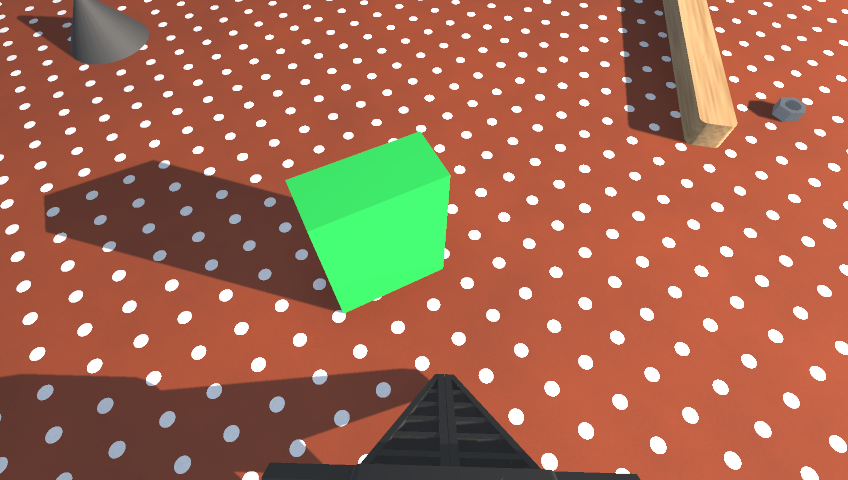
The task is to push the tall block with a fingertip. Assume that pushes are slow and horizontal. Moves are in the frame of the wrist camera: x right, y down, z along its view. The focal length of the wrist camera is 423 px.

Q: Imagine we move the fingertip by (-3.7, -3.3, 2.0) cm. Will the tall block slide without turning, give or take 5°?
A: No

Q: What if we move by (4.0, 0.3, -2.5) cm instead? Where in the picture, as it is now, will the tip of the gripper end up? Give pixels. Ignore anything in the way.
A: (573, 418)
